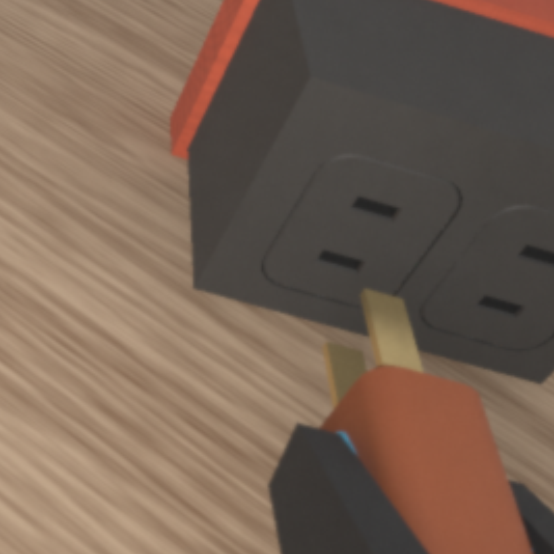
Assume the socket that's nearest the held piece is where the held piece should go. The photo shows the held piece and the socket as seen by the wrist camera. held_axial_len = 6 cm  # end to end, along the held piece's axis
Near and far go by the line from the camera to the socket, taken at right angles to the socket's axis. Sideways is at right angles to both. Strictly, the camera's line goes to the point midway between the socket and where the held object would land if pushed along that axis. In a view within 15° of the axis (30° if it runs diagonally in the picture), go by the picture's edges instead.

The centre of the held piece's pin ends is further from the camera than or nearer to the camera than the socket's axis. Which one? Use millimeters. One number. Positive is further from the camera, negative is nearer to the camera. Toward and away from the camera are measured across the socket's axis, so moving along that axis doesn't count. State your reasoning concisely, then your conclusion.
Tip at [361, 322], socket at [357, 236]
Gap along the axis ≈ 17.7 mm
Pushed straight in, it lands at [343, 246]
Its miss has a component of 7.5 px further from the camera
Scale that way ≈ 4.33 px/mm
Offset = 7.5 / 4.33 = 1.7 mm
=> 1.7
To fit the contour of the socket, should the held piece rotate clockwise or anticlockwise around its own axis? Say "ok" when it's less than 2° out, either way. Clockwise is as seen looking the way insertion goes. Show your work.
Across its tip, its midline runs from [342, 316] to [379, 327]
Matched to the socket, that would run from [342, 316] to [379, 327]
So it's rolled about 0°
=> ok
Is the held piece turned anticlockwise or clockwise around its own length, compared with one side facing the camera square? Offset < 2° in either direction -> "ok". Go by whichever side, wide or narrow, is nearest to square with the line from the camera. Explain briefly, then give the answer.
Across its tip, its midline runs from [342, 316] to [379, 327]
Square to the camera, that would run from [340, 325] to [381, 318]
So it's rolled about 36° clockwise
=> clockwise
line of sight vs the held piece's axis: 47°
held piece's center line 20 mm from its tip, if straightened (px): [384, 425]
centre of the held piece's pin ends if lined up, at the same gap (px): [376, 311]
